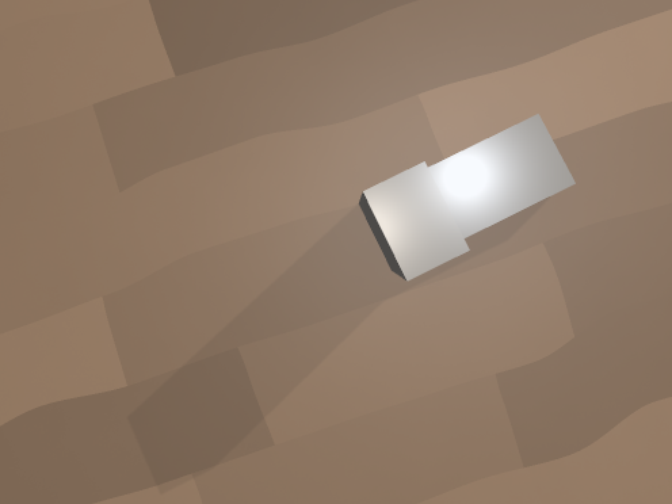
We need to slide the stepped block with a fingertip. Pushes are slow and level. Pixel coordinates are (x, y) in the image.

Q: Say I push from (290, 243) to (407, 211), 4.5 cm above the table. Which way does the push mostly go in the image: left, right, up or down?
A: right

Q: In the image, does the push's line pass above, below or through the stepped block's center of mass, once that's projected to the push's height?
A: Through it

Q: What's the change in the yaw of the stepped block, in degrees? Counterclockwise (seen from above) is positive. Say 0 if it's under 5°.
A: 0
